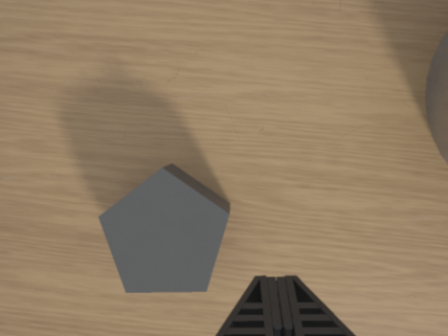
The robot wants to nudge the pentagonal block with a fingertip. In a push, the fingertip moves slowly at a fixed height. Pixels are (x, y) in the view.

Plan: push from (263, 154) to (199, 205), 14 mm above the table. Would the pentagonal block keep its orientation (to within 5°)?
Yes.

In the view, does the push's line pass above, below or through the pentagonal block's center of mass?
Through it

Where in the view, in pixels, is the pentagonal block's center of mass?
(169, 229)

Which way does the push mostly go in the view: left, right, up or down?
left
